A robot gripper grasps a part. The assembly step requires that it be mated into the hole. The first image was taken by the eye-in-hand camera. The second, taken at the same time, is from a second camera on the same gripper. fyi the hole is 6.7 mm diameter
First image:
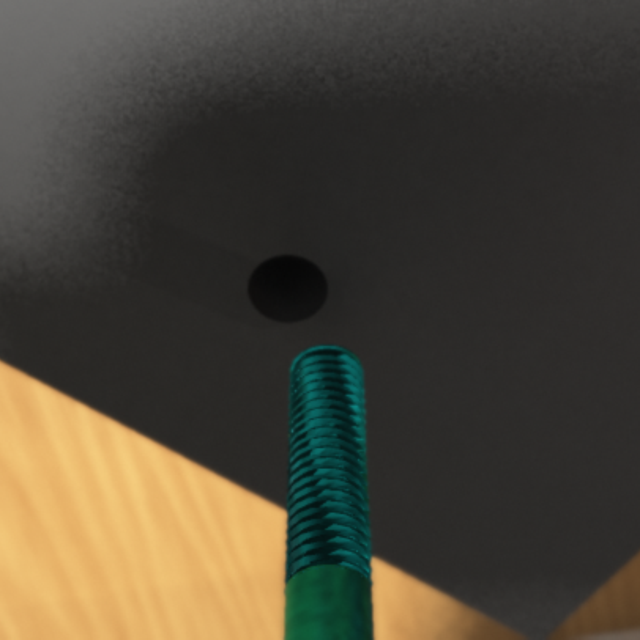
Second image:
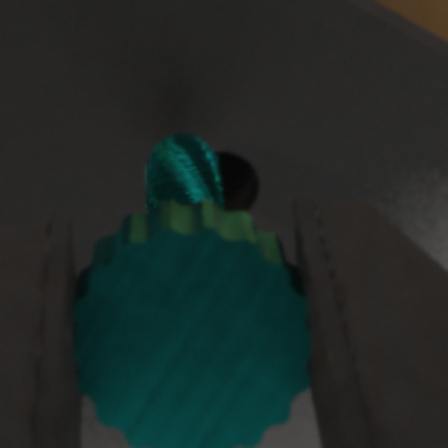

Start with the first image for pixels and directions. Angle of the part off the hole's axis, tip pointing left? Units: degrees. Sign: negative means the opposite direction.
1
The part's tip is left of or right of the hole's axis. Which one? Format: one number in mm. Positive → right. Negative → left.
3
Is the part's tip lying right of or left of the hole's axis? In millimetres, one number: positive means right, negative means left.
3
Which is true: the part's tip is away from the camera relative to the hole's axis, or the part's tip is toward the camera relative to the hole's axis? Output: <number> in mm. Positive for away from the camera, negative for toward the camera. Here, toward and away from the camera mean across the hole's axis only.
4
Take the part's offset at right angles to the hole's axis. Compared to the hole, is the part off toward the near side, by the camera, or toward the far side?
Toward the far side, 4 mm.
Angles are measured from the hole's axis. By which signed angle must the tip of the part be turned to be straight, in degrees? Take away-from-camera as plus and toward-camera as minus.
+9°
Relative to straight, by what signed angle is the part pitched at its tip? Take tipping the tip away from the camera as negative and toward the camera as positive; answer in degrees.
+9°
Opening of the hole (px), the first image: [287, 289]
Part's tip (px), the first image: [326, 368]
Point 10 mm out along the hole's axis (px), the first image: [283, 360]
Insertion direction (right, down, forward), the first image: [-0.02, -0.44, 0.90]
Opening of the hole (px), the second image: [220, 186]
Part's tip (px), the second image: [182, 166]
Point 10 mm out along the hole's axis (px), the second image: [227, 237]
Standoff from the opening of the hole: 5 mm
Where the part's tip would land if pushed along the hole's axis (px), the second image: [180, 143]
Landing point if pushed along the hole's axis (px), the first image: [326, 333]
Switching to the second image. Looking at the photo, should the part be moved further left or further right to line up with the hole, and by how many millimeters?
Further right, 3 mm
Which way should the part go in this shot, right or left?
It should go right.
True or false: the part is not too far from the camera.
True
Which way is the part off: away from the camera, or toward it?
toward
